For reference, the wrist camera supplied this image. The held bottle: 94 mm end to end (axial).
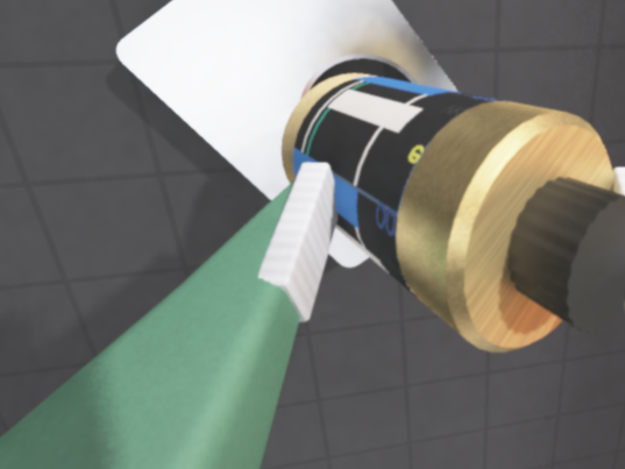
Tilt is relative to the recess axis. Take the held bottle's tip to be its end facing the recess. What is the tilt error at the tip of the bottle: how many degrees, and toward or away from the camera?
13° away from the camera

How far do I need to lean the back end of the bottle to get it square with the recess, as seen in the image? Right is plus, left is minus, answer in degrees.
-28°

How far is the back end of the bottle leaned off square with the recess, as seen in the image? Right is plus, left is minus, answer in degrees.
28°

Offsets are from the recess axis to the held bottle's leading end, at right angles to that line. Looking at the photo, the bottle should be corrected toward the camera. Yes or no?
No

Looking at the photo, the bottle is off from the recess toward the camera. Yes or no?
Yes

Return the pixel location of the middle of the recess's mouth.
(364, 116)

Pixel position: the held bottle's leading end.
(351, 142)

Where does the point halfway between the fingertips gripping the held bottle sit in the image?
(470, 186)

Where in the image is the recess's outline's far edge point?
(357, 167)

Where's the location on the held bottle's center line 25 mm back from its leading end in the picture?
(390, 161)

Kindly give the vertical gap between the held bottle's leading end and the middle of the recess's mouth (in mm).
36

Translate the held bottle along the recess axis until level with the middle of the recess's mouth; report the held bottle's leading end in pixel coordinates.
(357, 108)

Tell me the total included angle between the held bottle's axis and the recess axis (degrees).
30
